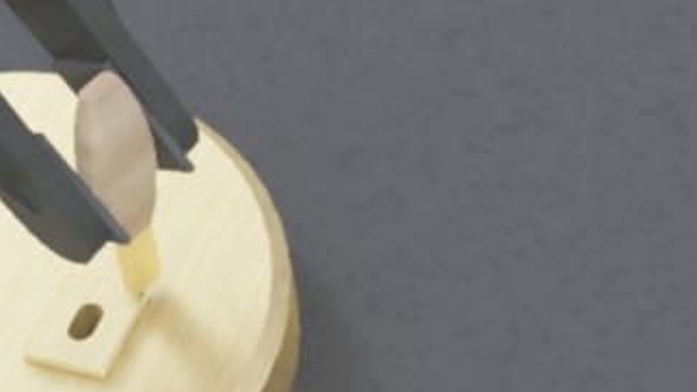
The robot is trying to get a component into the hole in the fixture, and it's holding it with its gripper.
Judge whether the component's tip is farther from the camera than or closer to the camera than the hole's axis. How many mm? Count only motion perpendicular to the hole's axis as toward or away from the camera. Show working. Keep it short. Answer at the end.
Bottom at (143, 279), hole at (85, 321)
Gap along the axis ≈ 0.3 mm
Pushed straight in, it lands at (143, 280)
Its miss has a component of 24.9 px farther from the camera
Scale that way ≈ 7.1 px/mm
Offset = 24.9 / 7.1 = 3.5 mm
Answer: 3.5 mm farther
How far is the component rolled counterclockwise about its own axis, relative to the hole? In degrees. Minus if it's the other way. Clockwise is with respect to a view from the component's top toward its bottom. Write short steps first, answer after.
Across its bottom, its midline runs from (128, 293) to (158, 265)
Matched to the hole, that would run from (134, 295) to (152, 263)
So it's rolled about 18° clockwise
Answer: -18
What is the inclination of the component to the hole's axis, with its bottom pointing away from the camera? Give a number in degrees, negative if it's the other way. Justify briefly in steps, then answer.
If it were straight, the component would be seen about 40° from end-on
It's seen about 44° from end-on
Its top leans 44 - 40 = 4° farther from the camera, so its bottom points closer to the camera
Answer: -4
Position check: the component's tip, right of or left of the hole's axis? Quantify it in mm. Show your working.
Bottom at (143, 279), hole at (85, 321)
Gap along the axis ≈ 0.3 mm
Pushed straight in, it lands at (143, 280)
Its miss has a component of 66.7 px right
Scale that way ≈ 9.44 px/mm
Offset = 66.7 / 9.44 = 7.1 mm
Answer: 7.1 mm right
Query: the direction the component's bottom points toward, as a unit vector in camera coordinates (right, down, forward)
[0.04, 0.74, 0.67]
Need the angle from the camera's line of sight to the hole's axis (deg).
40
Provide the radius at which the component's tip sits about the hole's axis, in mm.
7.9
